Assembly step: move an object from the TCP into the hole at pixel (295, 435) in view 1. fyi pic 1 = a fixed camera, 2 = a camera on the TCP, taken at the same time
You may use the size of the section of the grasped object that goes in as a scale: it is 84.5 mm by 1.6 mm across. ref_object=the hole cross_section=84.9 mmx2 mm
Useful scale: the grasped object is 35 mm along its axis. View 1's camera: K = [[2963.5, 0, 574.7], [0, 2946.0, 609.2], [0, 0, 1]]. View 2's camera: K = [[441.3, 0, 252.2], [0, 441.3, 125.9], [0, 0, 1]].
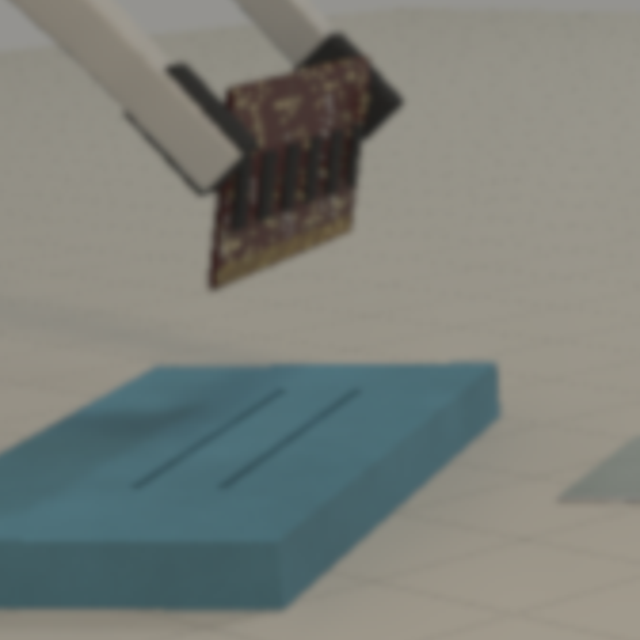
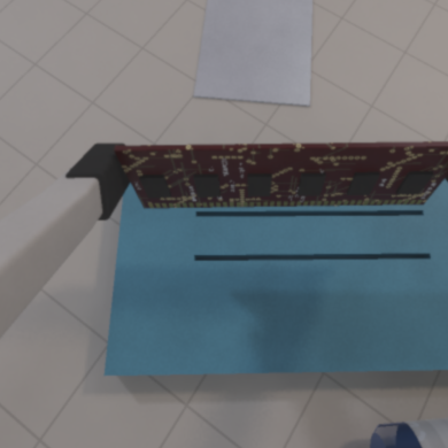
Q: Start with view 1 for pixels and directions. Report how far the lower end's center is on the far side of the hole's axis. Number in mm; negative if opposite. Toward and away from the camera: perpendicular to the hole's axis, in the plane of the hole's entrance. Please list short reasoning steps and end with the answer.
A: View 1: lower end at (284, 259), hole at (295, 435)
View 2: lower end at (284, 204), hole at (310, 213)
Let g be the gap along the axis, d the offset away from view 1's camera, and s the offset to the right in view 1
s ≈ 0.5 mm
In view 1 it looks 32.6 mm out along the axis: 0.98 g + 0.2 d = 32.6
In view 2 it looks -2.6 mm out along the axis: 0.26 g - 0.8 d + 0.54 s = -2.6
Solving: g = 30.5 mm, d = 13.5 mm
Final answer: 13.5
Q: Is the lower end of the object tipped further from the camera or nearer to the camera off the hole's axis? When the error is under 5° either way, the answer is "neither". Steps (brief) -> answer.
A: If it were straight, the object would be seen about 82° from end-on
It's seen about 80° from end-on
Its top leans 82 - 80 = 2° nearer to the camera, so its lower end points further from the camera
Final answer: neither
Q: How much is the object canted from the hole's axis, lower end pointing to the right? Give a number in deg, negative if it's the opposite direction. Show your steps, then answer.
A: Lower end at (284, 259)
30 mm back along its center line: (301, 97)
If it were straight, that would be at (272, 95)
The difference has a component of 29.0 px to the right
At about 5.53 px/mm, that's 29.0 / 5.53 = 5.2 mm
Its top leans asin(5.2 / 30) = 10° that way, so its lower end points to the left
Final answer: -10
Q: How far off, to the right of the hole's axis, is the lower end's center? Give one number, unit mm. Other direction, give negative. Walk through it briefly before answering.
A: Lower end at (284, 259), hole at (295, 435)
Gap along the axis ≈ 30.5 mm
Pushed straight in, it lands at (297, 420)
Its miss has a component of 2.9 px to the right
Scale that way ≈ 5.43 px/mm
Offset = 2.9 / 5.43 = 0.5 mm
Final answer: 0.5
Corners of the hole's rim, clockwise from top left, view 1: (218, 485), (352, 391), (361, 390), (229, 485)
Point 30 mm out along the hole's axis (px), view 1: (282, 272)
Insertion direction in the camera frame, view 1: [0.05, 0.96, 0.26]
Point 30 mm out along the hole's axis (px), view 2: (325, 192)
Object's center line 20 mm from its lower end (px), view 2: (288, 174)
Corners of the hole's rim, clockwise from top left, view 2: (200, 211), (418, 210), (419, 215), (200, 216)
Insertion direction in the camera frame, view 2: [-0.03, 0.39, 0.92]
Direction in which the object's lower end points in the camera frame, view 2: [0.00, 0.55, 0.84]
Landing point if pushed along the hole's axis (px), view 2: (276, 223)
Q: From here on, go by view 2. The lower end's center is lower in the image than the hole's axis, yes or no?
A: Yes
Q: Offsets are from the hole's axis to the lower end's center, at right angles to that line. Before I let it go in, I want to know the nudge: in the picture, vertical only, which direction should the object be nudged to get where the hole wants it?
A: Up
